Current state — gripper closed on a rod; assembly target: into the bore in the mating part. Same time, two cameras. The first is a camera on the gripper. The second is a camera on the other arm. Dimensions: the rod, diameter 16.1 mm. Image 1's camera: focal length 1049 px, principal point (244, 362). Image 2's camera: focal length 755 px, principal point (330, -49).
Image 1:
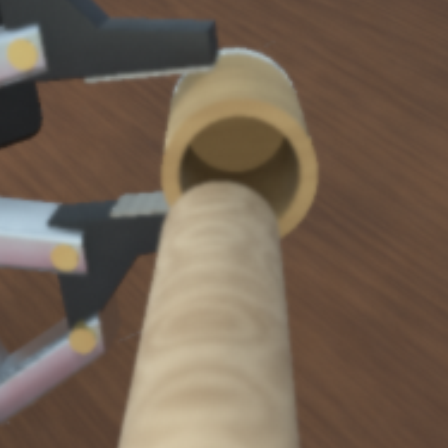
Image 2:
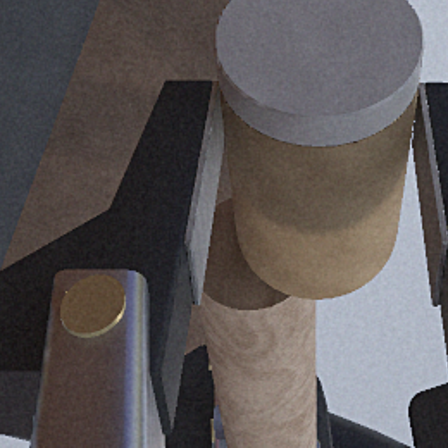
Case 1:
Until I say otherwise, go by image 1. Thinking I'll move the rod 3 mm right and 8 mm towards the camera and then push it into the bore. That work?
Yes. It's already straight, so go ahead.
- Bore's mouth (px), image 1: (239, 176)
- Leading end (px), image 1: (221, 238)
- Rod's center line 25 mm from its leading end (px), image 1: (217, 312)
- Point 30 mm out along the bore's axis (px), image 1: (246, 257)
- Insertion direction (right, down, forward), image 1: [-0.03, -0.45, 0.89]
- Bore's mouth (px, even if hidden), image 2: (317, 219)
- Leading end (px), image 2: (253, 247)
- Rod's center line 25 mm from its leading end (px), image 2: (261, 336)
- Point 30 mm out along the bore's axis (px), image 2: (316, 320)
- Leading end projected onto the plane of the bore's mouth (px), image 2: (252, 244)
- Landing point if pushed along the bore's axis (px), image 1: (221, 236)
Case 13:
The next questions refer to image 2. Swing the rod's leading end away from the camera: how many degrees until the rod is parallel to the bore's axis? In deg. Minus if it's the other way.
-2
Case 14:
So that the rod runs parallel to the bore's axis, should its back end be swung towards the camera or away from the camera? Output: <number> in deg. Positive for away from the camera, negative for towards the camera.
+2
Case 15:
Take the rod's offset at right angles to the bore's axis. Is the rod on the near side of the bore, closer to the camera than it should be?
Yes
